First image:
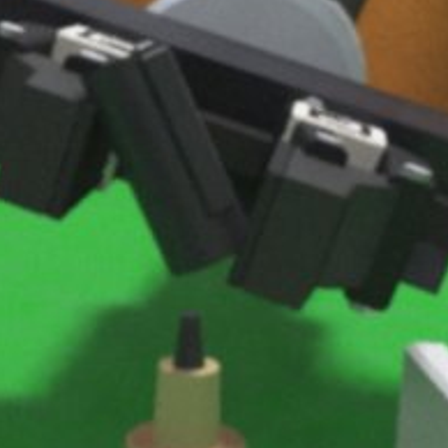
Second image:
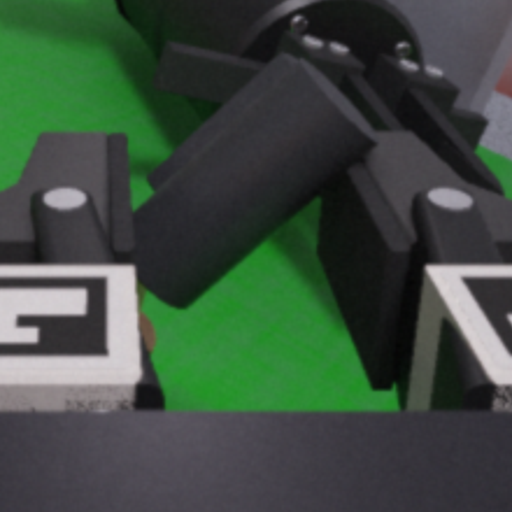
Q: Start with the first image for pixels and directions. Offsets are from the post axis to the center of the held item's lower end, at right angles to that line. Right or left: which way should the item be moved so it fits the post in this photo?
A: left
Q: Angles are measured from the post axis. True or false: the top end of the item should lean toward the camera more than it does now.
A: True
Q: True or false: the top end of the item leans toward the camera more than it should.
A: False
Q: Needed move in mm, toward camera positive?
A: 19 mm
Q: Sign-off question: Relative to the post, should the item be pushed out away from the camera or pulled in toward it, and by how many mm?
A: In toward the camera, 19 mm
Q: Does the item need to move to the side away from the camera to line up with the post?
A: No
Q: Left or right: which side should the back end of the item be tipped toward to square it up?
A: Right
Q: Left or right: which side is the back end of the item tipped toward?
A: Left
